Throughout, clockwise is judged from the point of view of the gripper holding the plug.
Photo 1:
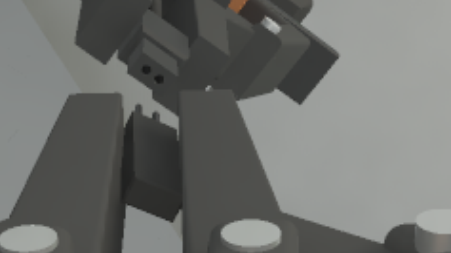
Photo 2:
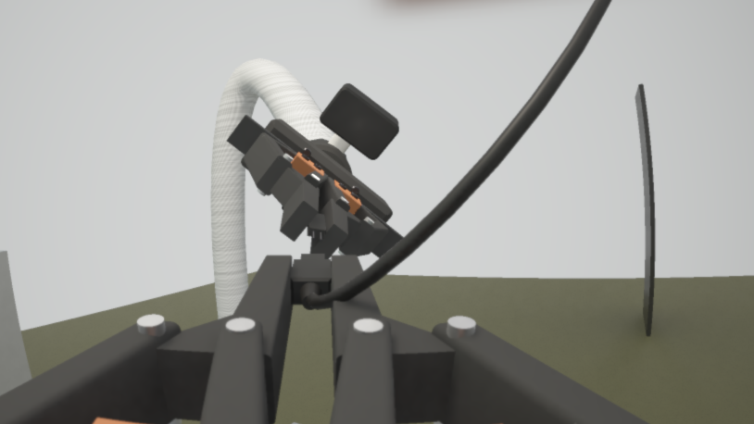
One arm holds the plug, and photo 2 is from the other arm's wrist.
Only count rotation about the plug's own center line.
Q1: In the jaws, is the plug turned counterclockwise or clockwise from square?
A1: clockwise
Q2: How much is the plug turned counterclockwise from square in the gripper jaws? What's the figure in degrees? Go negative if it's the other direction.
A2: -27
